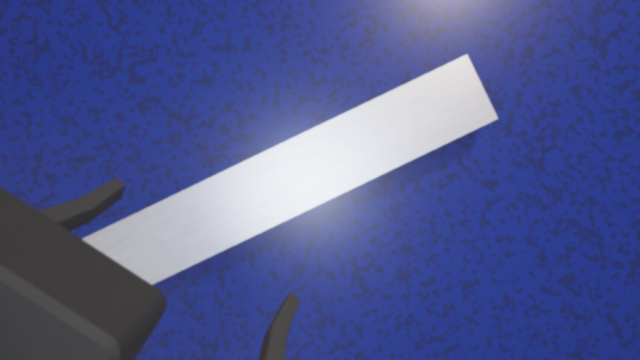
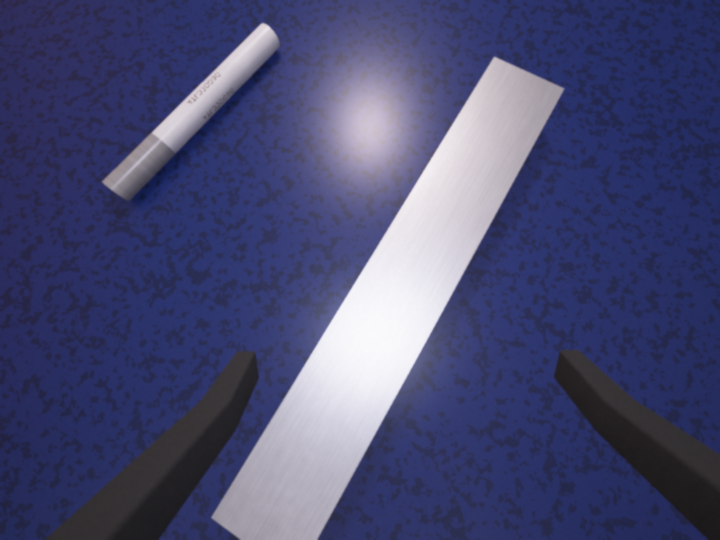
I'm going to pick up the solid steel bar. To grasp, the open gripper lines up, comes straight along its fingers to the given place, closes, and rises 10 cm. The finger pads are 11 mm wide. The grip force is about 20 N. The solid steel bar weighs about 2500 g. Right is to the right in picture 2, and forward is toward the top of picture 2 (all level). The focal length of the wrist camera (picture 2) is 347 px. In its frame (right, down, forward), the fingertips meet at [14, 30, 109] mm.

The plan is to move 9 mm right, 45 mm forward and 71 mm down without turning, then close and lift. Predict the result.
It slips out of the fingers as they lift.

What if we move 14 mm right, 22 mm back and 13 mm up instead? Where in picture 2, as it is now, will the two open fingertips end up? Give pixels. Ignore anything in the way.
[288, 453] and [647, 453]

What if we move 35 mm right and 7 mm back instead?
[368, 388] and [675, 387]

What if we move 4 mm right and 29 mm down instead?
[290, 362] and [529, 362]

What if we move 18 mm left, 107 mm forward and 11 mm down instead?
[241, 101] and [464, 97]

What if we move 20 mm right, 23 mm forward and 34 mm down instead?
[332, 306] and [554, 304]

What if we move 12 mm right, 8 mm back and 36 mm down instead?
[310, 381] and [540, 381]

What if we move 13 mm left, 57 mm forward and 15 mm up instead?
[213, 180] and [515, 176]

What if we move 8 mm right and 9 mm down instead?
[288, 364] and [565, 363]
